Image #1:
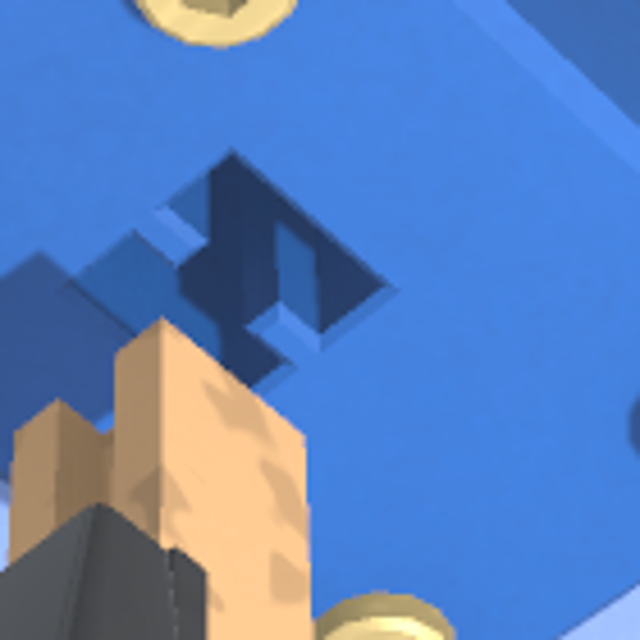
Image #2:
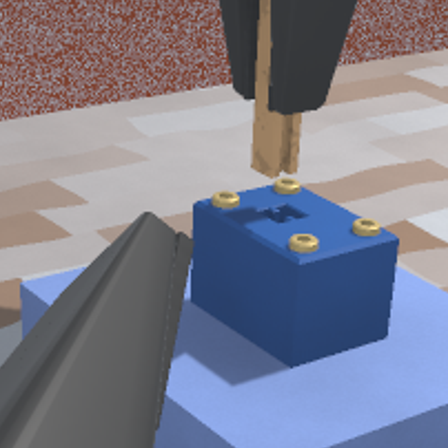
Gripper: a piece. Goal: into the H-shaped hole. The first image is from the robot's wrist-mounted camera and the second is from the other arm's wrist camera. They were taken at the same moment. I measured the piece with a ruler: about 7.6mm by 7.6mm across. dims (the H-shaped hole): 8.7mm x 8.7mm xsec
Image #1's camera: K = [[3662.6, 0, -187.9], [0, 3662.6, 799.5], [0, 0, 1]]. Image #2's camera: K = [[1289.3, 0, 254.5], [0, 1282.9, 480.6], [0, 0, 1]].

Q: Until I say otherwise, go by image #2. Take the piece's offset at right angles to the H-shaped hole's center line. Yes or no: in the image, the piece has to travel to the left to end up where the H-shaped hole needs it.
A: No

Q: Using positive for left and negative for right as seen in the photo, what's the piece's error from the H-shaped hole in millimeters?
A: +3 mm

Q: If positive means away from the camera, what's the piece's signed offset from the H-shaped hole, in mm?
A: +1 mm
